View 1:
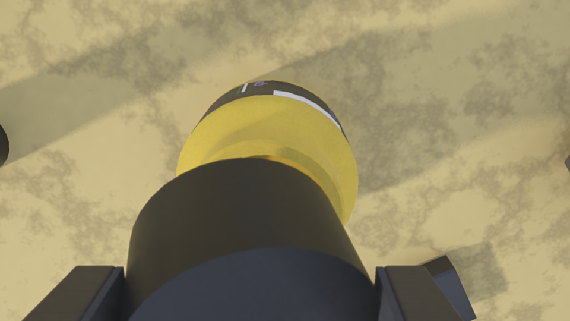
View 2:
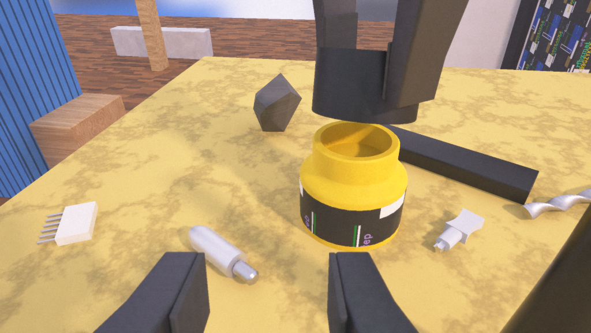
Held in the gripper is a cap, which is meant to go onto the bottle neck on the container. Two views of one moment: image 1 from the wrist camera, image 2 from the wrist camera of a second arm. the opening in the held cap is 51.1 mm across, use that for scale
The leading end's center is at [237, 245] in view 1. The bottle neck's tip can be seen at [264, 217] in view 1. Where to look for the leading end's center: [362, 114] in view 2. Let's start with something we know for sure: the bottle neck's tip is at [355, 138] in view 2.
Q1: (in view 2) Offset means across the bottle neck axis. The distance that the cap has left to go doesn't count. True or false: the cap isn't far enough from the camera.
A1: True

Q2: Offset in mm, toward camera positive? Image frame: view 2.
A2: 5.8 mm

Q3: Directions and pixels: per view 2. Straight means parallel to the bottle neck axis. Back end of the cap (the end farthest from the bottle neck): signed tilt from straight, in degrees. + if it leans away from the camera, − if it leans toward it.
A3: 16°
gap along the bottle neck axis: 18.0 mm
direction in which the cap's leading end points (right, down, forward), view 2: [-0.07, 0.95, 0.30]
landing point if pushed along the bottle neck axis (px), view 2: [359, 143]
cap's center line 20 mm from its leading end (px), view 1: [248, 304]
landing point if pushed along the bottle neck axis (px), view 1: [243, 214]
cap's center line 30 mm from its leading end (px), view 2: [370, 54]
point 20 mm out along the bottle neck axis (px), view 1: [261, 253]
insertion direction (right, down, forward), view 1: [0.00, -0.35, 0.94]

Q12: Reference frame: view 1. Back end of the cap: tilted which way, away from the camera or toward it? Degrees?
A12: Away from the camera, 9°
